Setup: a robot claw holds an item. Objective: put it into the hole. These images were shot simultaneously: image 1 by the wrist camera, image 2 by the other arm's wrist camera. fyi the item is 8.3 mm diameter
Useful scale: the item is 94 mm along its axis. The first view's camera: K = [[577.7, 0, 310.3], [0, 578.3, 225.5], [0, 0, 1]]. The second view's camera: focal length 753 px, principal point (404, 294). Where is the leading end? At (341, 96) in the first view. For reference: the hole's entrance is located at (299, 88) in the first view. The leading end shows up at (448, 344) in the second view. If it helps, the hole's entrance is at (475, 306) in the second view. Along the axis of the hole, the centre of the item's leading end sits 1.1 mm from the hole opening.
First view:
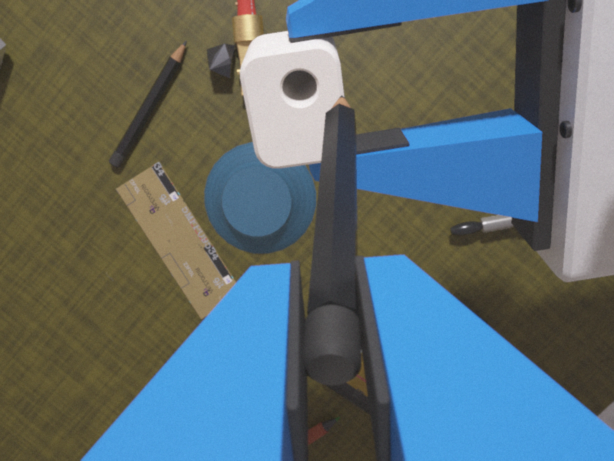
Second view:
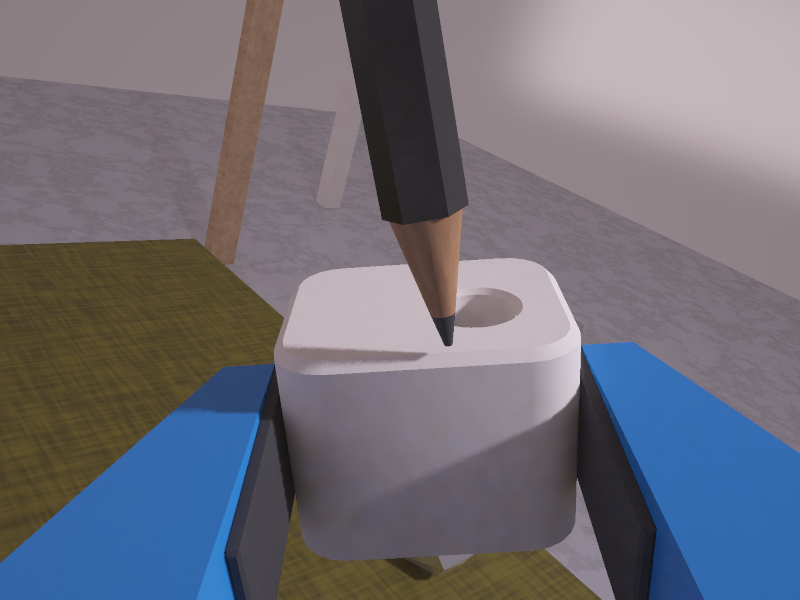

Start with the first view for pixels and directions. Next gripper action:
Tilt the item's back end 5° to the right and 7° nearer to the camera, pivoting on its leading end. Move the item 11.0 mm to the left and 3.4 mm nearer to the camera. Then push it straight in.
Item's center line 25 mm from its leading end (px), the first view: (340, 139)
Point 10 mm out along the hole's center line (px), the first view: (299, 98)
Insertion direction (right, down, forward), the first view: [-0.02, -0.47, 0.88]
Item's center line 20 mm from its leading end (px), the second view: (413, 146)
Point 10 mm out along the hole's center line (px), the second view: (472, 223)
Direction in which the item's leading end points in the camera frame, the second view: [0.18, 0.93, 0.32]
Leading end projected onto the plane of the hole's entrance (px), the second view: (449, 354)
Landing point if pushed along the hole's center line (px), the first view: (341, 95)
